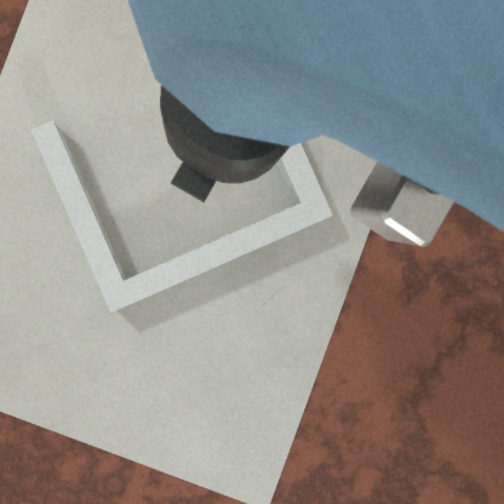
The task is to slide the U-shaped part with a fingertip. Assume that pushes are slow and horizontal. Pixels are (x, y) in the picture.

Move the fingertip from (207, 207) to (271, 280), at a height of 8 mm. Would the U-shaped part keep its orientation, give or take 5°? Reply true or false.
true
